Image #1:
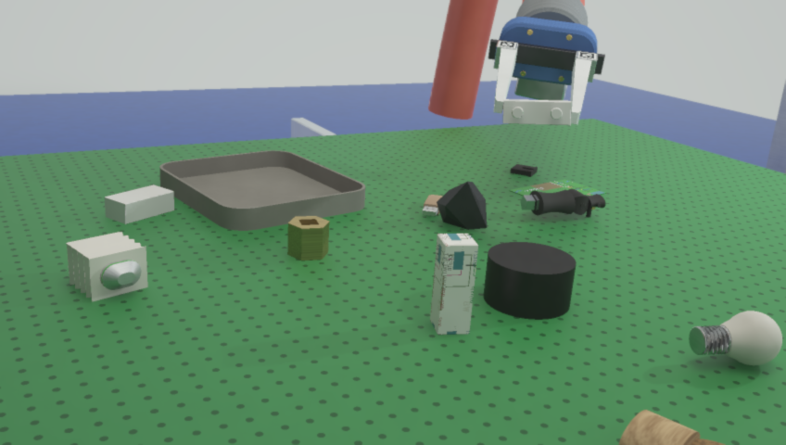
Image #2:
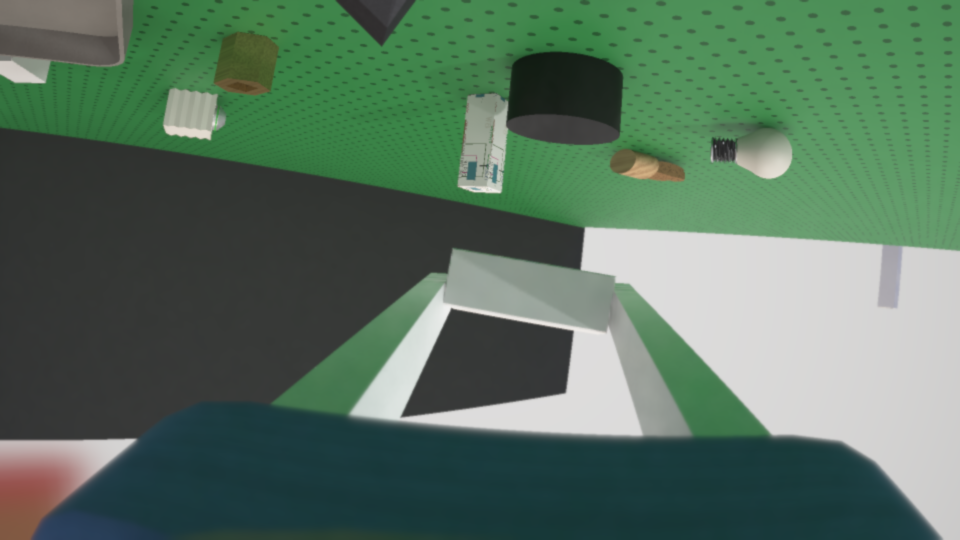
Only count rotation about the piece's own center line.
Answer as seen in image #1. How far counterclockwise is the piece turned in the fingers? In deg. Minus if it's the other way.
7
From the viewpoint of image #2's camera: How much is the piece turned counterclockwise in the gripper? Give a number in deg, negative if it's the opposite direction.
-7
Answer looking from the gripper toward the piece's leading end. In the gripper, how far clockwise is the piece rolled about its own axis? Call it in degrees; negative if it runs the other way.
7
